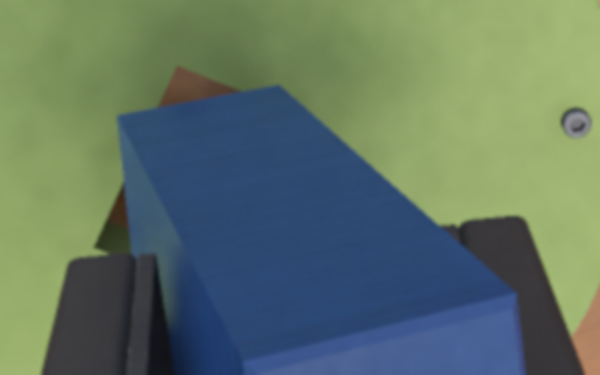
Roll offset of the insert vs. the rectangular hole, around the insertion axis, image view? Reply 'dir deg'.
ccw 29
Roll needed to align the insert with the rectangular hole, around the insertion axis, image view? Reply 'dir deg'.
cw 29
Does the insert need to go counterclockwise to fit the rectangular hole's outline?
No
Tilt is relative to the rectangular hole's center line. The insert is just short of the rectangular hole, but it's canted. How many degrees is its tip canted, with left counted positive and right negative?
+13°
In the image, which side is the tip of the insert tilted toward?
Left
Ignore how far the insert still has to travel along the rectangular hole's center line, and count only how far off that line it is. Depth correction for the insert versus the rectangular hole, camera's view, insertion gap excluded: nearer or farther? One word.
farther
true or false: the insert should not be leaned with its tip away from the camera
true
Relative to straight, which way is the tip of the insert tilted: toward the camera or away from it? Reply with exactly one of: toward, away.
away
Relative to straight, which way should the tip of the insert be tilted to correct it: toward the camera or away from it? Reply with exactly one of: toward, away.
toward
